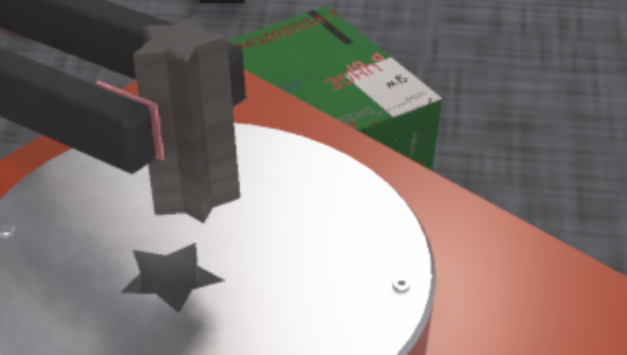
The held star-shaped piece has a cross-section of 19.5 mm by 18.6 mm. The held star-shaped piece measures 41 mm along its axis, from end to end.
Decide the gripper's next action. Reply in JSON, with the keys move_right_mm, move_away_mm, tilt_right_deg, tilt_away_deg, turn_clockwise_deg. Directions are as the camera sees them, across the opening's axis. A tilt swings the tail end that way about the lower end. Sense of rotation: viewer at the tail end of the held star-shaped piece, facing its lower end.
{"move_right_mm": -5.9, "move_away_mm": -6.4, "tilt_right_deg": 5, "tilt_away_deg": -5, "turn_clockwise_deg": 2}
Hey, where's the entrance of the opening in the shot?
(170, 275)
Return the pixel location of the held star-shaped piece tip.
(195, 201)
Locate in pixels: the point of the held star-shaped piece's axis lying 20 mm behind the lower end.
(186, 124)
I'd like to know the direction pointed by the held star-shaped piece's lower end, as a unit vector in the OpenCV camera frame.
[0.14, 0.75, 0.65]
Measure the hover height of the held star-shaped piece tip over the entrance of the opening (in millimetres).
16
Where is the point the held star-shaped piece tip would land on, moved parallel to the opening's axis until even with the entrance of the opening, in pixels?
(195, 256)
